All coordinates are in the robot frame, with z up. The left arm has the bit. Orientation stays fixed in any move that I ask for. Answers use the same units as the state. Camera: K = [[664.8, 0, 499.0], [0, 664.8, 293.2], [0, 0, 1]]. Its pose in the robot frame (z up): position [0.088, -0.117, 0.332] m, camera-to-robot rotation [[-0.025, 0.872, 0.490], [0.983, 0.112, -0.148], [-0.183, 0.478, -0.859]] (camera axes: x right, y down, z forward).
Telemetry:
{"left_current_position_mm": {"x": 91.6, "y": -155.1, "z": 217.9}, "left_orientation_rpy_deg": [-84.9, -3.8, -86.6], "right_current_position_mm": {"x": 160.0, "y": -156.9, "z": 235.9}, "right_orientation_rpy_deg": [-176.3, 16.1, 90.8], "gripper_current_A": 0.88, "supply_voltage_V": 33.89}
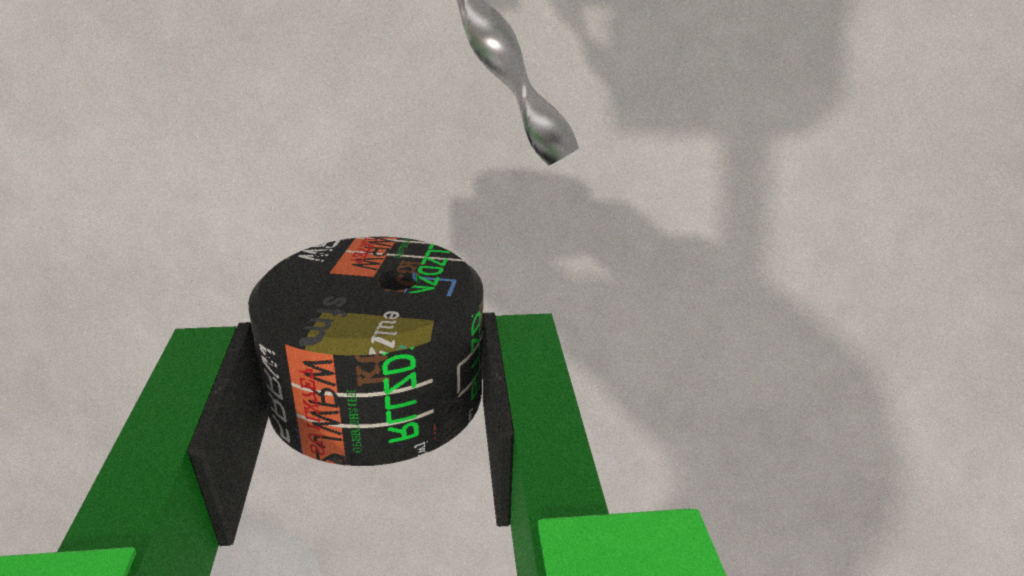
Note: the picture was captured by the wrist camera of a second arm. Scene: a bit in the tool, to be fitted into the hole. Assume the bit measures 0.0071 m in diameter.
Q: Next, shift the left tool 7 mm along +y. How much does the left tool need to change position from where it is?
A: {"x": 0.0, "y": 7.0, "z": 0.0}
